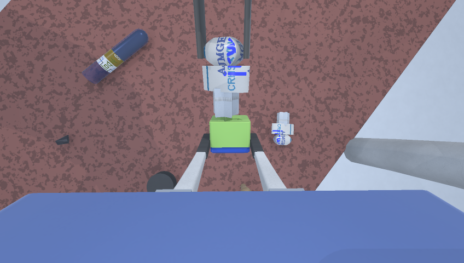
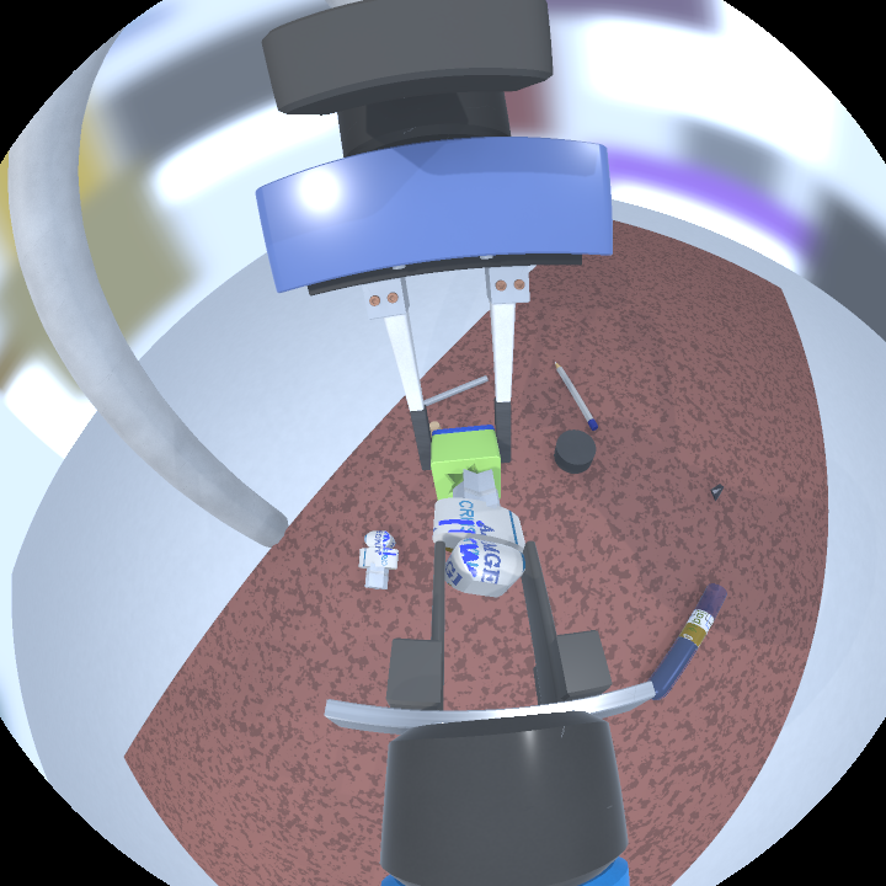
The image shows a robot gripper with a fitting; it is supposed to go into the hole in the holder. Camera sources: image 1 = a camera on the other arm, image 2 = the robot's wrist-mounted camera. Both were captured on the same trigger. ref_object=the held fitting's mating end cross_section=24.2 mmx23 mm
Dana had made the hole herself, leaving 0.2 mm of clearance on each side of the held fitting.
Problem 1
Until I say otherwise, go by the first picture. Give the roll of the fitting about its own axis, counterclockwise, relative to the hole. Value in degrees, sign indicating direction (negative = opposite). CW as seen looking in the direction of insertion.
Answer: -26
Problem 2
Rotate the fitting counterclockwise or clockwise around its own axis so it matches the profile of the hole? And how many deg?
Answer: counterclockwise, 26°
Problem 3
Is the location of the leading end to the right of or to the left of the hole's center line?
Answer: left
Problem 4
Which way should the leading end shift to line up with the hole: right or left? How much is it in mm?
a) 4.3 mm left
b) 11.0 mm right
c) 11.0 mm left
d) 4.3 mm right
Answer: d
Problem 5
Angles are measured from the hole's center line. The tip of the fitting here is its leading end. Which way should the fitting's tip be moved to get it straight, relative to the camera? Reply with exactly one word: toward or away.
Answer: toward
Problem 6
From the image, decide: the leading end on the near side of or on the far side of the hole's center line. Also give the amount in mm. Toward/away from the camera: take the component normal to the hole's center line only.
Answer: near side, 3.4 mm
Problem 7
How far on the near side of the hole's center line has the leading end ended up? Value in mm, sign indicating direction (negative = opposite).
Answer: 3.4
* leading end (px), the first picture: (225, 114)
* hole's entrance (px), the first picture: (230, 118)
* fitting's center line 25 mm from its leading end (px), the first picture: (225, 87)
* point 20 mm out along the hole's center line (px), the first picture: (229, 97)
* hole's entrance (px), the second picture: (467, 483)
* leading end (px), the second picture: (475, 483)
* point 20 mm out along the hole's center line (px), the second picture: (470, 511)
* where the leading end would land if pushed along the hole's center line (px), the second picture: (475, 478)
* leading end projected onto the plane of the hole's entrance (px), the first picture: (225, 119)
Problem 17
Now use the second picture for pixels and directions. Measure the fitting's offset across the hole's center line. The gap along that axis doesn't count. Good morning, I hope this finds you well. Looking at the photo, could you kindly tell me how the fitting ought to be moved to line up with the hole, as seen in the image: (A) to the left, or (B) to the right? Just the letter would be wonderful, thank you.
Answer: A
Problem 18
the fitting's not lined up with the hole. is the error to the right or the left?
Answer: to the right
